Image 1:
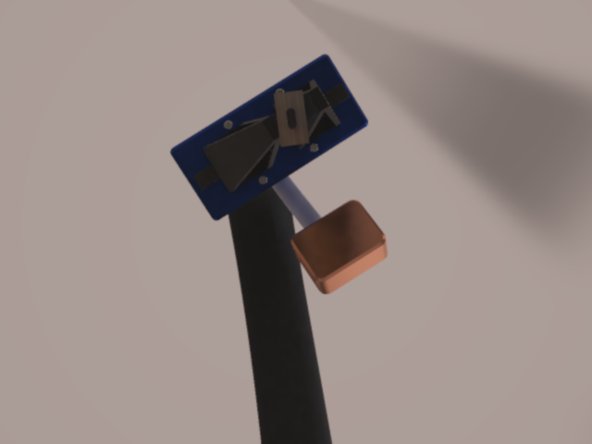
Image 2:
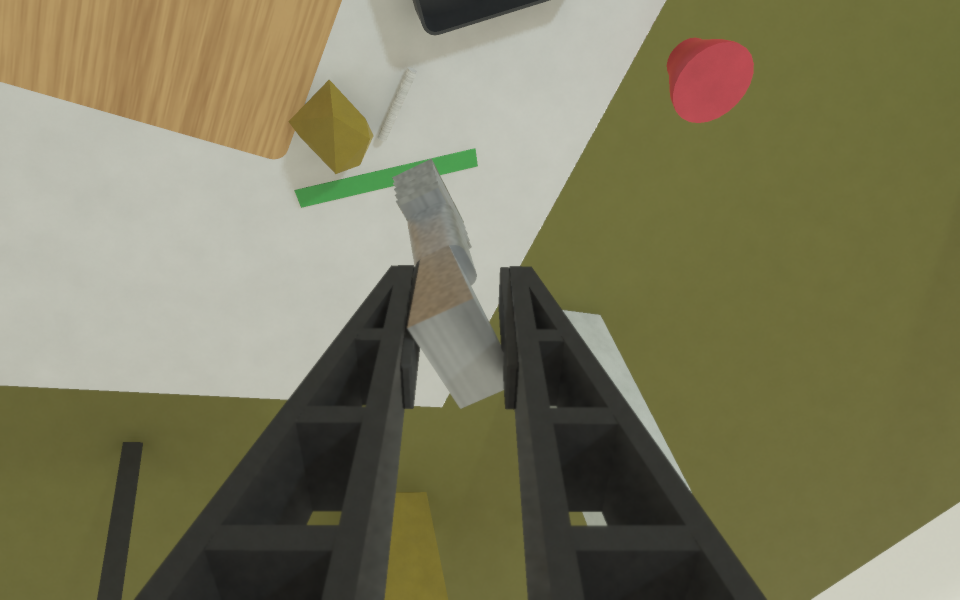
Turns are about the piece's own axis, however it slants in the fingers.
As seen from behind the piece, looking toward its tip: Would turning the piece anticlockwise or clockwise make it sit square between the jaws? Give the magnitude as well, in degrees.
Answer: clockwise, 24°
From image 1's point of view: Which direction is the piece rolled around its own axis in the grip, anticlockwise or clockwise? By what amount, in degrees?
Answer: clockwise, 24°
